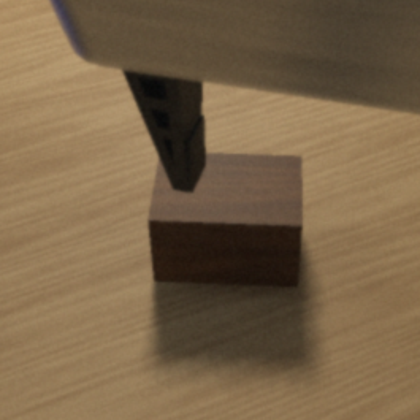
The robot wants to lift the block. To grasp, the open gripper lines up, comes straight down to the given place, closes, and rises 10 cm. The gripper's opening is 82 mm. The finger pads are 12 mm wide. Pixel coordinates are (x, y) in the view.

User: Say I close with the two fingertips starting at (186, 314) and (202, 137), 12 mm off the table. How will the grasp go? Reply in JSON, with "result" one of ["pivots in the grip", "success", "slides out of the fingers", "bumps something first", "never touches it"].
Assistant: {"result": "success"}
